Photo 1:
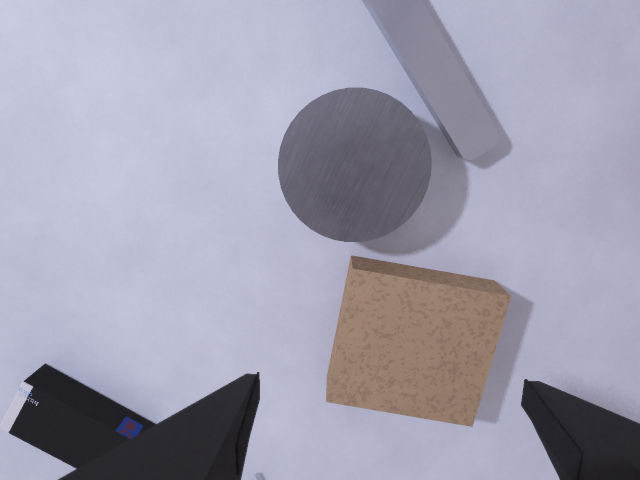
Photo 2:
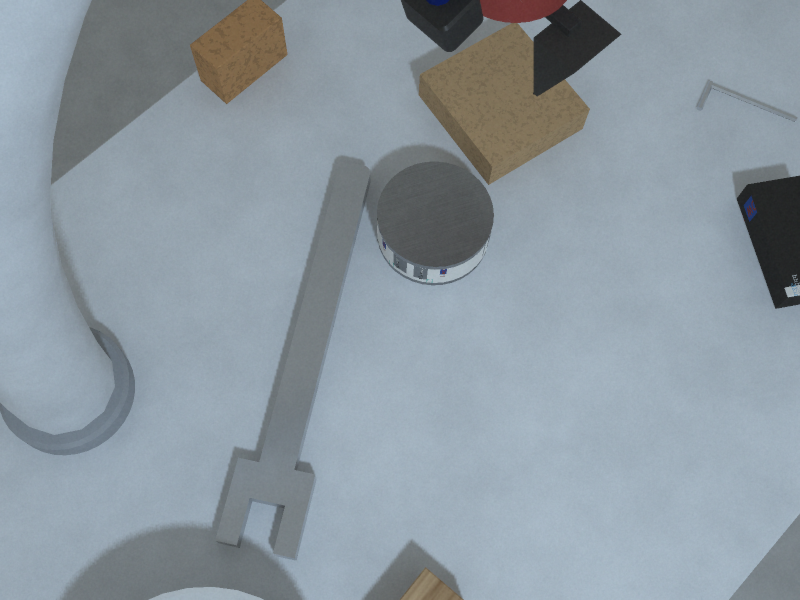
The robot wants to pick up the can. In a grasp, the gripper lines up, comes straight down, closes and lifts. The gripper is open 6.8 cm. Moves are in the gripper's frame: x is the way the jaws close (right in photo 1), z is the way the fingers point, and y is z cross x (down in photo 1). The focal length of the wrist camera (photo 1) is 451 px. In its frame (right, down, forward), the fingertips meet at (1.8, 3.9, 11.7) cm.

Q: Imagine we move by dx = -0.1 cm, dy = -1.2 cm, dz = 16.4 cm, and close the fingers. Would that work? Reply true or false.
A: false

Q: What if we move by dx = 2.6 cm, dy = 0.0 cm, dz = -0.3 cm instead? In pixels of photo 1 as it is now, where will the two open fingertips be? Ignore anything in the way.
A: (358, 394) and (631, 402)

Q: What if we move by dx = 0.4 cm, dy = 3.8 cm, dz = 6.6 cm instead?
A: (295, 380) and (457, 384)

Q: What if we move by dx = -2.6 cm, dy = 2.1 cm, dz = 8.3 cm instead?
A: (231, 322) and (382, 325)

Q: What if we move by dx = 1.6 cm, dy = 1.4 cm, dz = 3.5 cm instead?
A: (322, 366) and (522, 371)

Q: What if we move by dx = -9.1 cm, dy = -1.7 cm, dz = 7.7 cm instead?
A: (73, 243) and (234, 245)

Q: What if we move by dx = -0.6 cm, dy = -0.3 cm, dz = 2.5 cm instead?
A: (252, 332) and (471, 337)

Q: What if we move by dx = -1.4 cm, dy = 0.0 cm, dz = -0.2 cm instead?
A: (205, 388) and (471, 395)
